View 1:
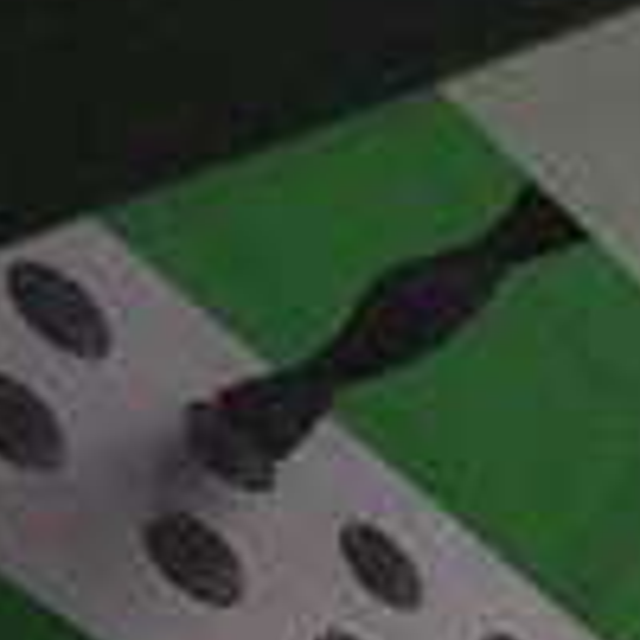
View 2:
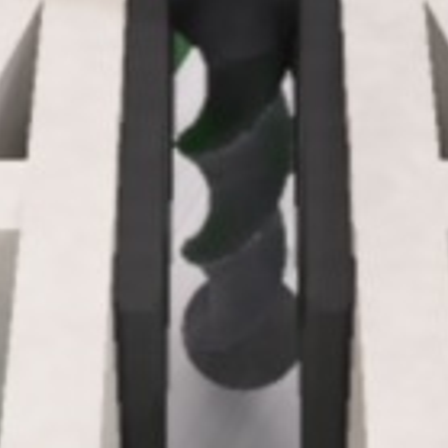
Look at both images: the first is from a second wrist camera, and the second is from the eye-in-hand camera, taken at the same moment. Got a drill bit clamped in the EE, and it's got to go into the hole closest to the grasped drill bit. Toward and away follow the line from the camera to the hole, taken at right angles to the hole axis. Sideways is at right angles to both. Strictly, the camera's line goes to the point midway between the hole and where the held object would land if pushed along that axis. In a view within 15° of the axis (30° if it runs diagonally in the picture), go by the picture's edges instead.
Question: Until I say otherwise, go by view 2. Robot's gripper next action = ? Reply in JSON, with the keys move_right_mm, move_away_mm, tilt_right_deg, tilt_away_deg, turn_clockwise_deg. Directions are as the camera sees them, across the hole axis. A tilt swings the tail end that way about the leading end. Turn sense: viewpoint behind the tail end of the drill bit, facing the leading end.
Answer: {"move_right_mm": 0.5, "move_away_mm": -0.2, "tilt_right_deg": 0, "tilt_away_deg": 0, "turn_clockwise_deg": 0}
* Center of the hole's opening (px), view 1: (230, 445)
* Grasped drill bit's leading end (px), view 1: (247, 427)
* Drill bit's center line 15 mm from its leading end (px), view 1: (448, 284)
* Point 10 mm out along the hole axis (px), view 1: (363, 351)
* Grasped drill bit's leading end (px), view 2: (233, 317)
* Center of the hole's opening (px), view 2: (244, 329)
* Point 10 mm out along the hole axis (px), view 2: (245, 258)
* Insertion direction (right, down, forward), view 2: [0.00, 0.49, 0.87]
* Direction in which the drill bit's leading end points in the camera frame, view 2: [0.00, 0.49, 0.87]
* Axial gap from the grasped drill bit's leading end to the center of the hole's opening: 1.3 mm
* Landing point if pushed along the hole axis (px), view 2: (233, 325)
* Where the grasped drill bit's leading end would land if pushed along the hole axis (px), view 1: (230, 439)
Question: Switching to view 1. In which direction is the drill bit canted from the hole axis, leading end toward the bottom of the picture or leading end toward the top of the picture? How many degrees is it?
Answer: 0°
